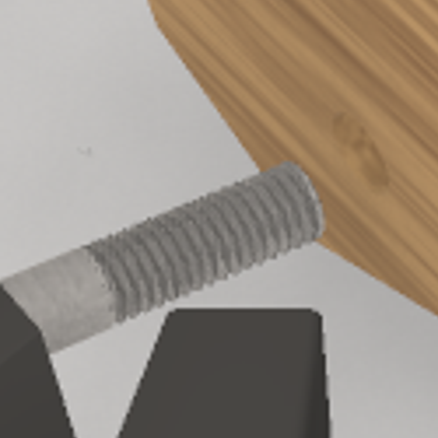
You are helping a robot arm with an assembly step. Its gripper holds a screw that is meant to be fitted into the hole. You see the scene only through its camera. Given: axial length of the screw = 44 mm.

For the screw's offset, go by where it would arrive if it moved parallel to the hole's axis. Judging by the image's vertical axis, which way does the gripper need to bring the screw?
Up
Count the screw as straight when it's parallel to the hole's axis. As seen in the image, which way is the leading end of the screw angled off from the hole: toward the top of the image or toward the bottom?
bottom
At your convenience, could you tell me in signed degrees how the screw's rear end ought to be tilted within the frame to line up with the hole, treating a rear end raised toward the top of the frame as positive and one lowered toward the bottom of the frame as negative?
-7.7°
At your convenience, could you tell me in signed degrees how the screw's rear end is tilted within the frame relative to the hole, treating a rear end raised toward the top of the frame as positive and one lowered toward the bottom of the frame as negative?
+7.7°
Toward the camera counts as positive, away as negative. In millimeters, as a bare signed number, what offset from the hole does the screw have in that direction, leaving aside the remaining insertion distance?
-3.3
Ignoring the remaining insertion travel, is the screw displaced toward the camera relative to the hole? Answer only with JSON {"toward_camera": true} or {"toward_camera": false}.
{"toward_camera": false}
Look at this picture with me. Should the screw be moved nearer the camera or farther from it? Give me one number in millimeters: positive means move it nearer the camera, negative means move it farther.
+3.3 mm
